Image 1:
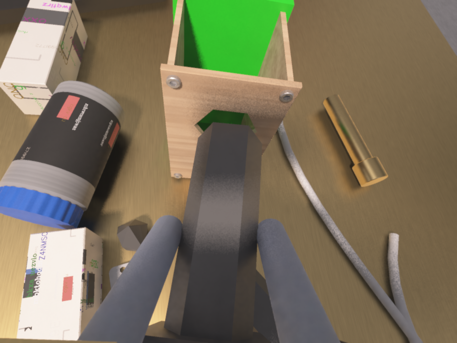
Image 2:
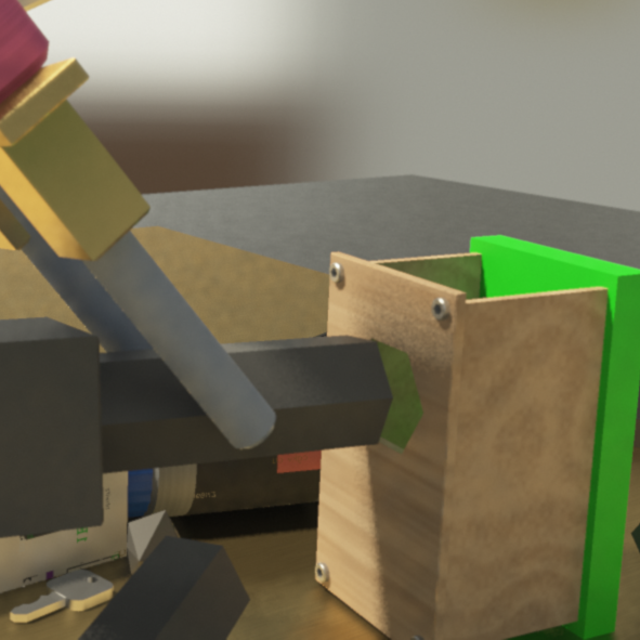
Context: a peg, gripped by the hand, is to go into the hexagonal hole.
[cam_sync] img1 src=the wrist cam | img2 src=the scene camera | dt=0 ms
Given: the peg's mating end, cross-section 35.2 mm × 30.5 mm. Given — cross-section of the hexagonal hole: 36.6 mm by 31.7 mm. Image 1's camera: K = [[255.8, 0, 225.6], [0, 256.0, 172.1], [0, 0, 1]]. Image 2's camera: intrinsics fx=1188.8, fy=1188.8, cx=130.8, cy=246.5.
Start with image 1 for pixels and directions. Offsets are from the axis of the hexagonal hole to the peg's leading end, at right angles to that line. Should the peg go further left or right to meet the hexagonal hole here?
left

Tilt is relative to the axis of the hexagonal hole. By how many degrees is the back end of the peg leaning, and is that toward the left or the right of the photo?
5°, toward the left.

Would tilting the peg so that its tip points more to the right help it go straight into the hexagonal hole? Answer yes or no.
no

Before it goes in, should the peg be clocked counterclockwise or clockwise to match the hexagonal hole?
clockwise

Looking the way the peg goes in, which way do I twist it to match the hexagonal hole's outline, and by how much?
Clockwise, 8°

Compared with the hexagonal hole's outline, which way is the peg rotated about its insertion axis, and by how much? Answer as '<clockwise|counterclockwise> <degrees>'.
counterclockwise 8

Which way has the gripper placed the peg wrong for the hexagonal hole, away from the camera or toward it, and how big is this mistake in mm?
Toward the camera, 3.6 mm.

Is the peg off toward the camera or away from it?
toward
